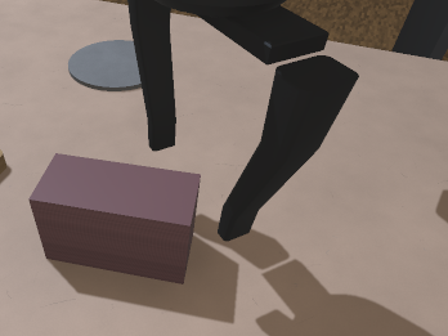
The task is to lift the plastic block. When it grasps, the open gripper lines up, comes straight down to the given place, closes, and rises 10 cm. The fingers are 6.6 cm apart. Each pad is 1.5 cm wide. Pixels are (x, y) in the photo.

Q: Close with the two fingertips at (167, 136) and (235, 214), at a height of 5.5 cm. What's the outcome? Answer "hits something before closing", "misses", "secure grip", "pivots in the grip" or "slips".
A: misses
